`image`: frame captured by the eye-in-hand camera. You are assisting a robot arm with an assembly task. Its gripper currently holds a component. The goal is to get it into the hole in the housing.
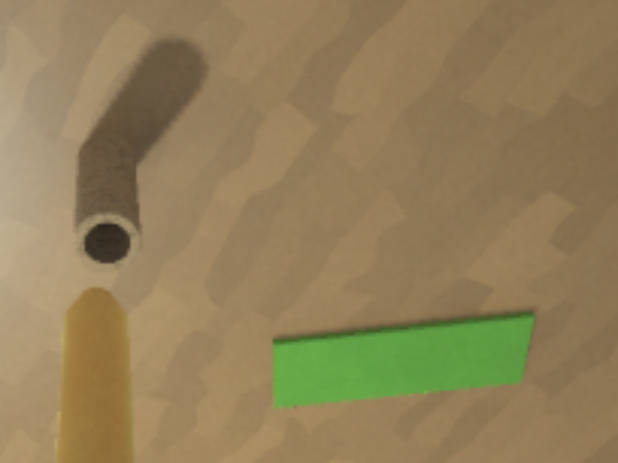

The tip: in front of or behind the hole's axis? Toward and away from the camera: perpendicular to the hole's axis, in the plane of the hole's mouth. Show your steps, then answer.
Tip at (96, 302), hole at (107, 243)
Gap along the axis ≈ 63.8 mm
Pushed straight in, it lands at (96, 163)
Its miss has a component of 79.7 px toward the viewer
Scale that way ≈ 3.4 px/mm
Offset = 79.7 / 3.4 = 23.4 mm
Answer: in front
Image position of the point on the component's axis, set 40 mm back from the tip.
(95, 438)
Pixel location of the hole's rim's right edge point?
(130, 243)
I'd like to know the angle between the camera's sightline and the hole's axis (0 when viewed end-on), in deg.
30°
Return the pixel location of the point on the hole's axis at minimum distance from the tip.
(109, 392)
